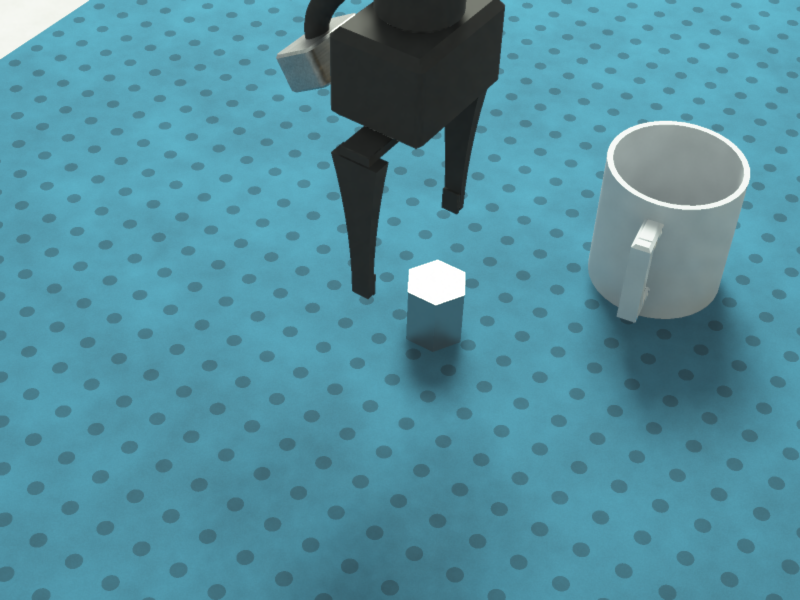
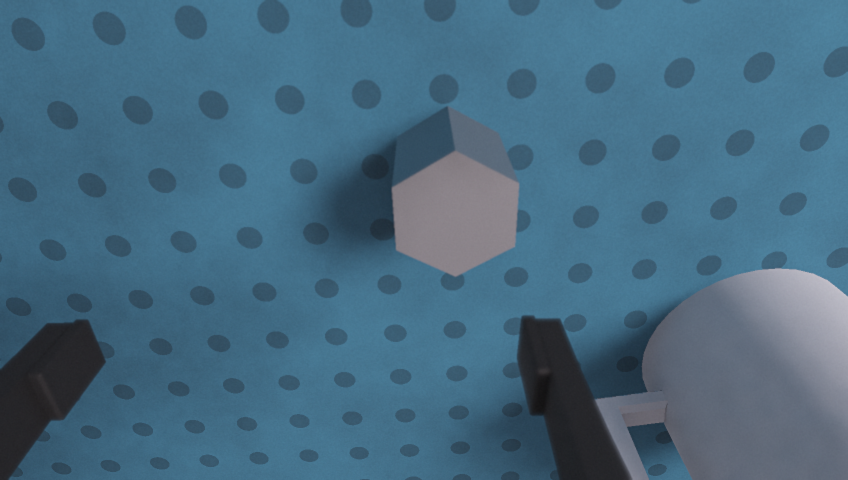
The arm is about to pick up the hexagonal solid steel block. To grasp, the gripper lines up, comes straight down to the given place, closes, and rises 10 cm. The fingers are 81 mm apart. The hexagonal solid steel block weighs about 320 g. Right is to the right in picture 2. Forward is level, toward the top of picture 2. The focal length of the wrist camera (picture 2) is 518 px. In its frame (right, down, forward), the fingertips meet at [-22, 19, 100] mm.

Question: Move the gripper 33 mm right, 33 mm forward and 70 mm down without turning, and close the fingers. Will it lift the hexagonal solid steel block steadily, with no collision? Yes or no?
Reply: No

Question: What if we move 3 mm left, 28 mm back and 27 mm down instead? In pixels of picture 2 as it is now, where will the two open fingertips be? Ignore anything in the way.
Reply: [175, 352] and [479, 349]

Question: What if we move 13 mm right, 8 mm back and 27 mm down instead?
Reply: [219, 291] and [548, 289]

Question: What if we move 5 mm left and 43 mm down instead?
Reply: [164, 231] and [471, 229]

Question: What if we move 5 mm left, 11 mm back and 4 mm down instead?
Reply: [102, 367] and [487, 363]

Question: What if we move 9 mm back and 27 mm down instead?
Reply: [168, 292] and [496, 289]
